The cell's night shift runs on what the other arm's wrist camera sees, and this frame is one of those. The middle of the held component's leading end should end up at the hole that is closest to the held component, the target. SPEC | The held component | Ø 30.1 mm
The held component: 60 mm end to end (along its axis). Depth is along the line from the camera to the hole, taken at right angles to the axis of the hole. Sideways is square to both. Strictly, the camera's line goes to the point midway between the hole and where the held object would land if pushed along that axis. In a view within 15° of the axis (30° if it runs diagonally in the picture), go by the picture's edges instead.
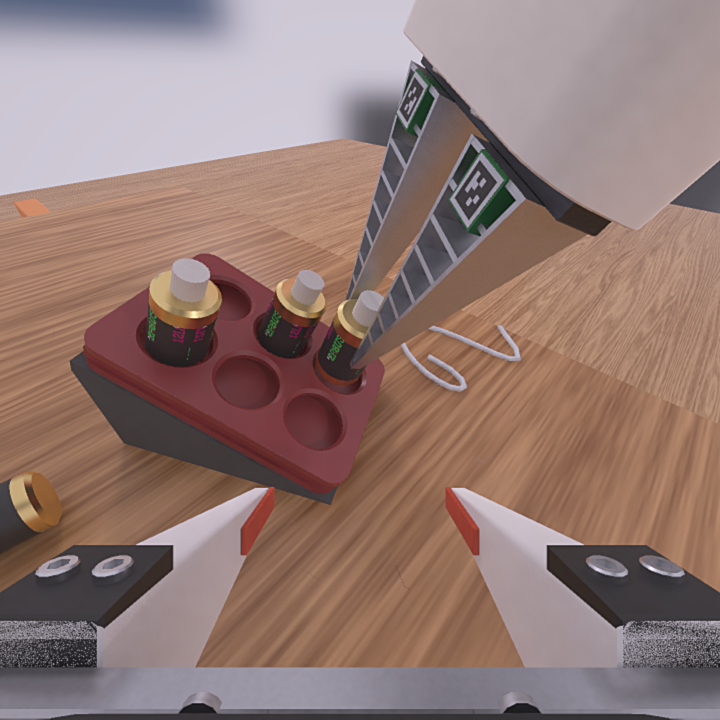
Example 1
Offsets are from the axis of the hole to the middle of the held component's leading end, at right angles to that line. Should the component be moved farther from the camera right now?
Yes
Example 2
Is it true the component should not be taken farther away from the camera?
No
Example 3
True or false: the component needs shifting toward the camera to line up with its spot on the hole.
False
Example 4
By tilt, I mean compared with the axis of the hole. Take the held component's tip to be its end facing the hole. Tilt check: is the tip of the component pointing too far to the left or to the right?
right
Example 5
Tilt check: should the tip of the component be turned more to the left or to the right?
left
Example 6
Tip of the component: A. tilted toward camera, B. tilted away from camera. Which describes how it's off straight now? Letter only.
B
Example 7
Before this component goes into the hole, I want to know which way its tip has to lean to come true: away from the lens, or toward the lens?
Toward the lens
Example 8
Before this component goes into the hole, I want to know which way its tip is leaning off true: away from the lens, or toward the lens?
Away from the lens
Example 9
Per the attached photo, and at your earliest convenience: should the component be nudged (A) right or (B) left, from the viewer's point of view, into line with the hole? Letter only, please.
A
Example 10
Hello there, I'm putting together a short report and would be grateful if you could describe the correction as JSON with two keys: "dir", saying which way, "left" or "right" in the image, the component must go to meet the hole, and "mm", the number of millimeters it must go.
{"dir": "right", "mm": 2}
